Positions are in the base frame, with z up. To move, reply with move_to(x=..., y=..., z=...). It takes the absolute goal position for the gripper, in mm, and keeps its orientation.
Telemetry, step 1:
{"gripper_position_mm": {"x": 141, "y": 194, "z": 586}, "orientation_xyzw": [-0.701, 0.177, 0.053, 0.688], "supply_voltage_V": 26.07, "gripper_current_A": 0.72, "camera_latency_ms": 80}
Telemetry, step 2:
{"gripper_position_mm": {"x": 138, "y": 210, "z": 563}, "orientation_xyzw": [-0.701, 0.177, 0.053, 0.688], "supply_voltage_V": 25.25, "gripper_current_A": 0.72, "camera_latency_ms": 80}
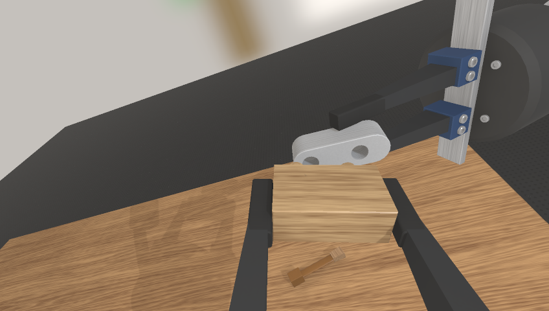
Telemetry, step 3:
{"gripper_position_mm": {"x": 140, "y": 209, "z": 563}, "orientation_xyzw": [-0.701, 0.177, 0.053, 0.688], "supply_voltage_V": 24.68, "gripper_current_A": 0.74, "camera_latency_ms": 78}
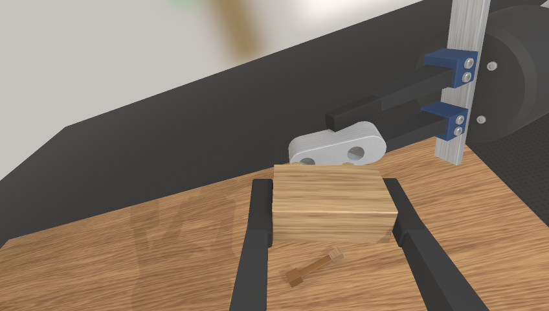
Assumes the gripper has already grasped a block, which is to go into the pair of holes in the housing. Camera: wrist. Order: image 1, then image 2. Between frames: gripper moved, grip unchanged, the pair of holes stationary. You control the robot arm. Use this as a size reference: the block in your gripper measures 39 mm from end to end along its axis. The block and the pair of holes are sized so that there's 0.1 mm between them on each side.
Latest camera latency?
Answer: 78 ms
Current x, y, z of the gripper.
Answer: {"x": 140, "y": 209, "z": 563}
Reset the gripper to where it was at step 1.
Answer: move_to(x=141, y=194, z=586)
